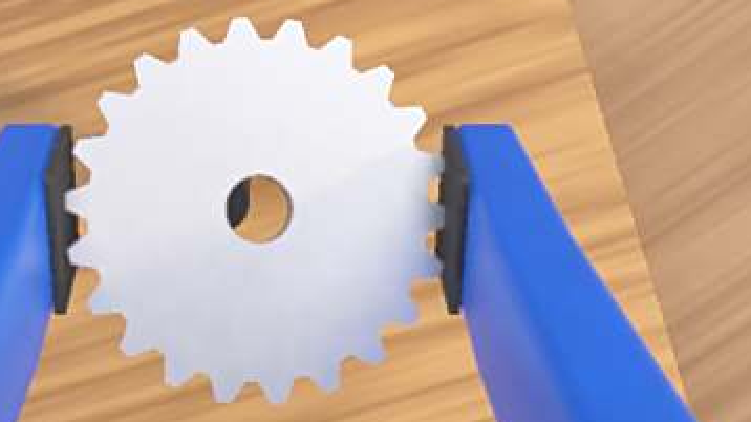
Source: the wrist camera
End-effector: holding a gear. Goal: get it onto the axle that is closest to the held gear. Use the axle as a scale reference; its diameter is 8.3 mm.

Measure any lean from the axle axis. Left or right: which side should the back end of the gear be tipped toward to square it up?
Left
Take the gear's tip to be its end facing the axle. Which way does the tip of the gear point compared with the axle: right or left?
Left
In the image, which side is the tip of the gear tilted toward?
Left
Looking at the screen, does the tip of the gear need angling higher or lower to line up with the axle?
Higher
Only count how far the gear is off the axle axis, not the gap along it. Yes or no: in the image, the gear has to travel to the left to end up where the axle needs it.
Yes
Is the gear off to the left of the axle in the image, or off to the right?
It's off to the right.
